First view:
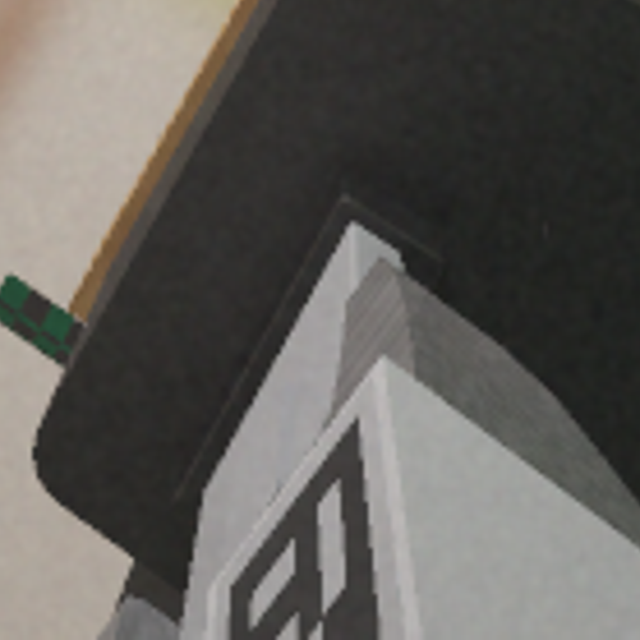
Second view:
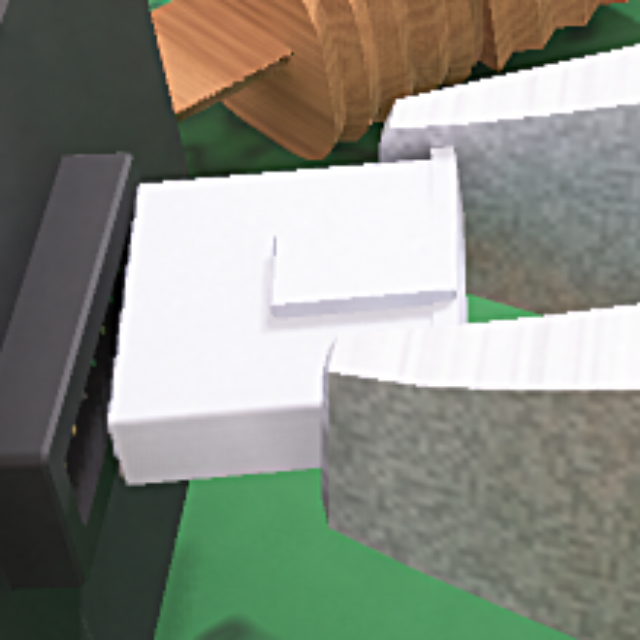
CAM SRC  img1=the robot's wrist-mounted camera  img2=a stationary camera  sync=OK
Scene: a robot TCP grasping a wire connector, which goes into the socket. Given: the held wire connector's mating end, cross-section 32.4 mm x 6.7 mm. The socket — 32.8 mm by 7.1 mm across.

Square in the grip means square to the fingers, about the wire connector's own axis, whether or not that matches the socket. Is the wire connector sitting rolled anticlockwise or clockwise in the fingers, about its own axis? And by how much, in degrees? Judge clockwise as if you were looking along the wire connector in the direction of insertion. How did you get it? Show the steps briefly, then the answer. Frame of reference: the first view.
Across its leading end, its midline runs from (278,354) to (329,391)
Square in the fingers, that would run from (280,351) to (327,394)
So it's rolled about 7° anticlockwise
Answer: Anticlockwise, 7°
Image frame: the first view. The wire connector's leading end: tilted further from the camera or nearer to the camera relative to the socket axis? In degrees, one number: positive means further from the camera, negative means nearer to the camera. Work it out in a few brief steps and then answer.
If it were straight, the wire connector would be seen about 34° from end-on
It's seen about 29° from end-on
Its rear end leans 34 - 29 = 5° nearer to the camera, so its leading end points further from the camera
Answer: 5
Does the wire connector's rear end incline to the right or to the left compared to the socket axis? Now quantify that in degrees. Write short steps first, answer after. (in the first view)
Leading end at (303,373)
10 mm back along its center line: (301,434)
If it were straight, that would be at (296,442)
The difference has a component of 4.1 px to the right
At about 9.91 px/mm, that's 4.1 / 9.91 = 0.4 mm
Its rear end leans asin(0.4 / 10) = 2° that way, so its leading end points to the left
Answer: Right, 2°
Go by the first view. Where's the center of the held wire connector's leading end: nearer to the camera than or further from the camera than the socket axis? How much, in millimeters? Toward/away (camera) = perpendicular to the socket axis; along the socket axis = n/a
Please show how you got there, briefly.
The first view: leading end at (303,373), socket at (309,387)
The second view: leading end at (131,328), socket at (111,361)
Let g be the gap along the axis, d the offset away from the first view's camera, and s the offset to the right in the first view
s ≈ -0.8 mm
In the first view it looks -1.1 mm out along the axis: 0.56 g + 0.83 d = -1.1
In the second view it looks 1.8 mm out along the axis: 0.96 g - 0.12 d + 0.24 s = 1.8
Solving: g = 1.8 mm, d = -2.5 mm
Answer: Nearer, 2.5 mm
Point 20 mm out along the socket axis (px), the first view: (293,542)
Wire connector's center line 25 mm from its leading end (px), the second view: (434,302)
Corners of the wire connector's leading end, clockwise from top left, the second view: (137,181), (153,245), (124,489), (105,423)
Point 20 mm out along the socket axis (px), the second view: (352,353)
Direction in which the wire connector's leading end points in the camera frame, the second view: [-1.00, 0.09, -0.02]
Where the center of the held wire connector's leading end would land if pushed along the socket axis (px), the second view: (110,329)
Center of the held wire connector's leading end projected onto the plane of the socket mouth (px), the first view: (305,362)
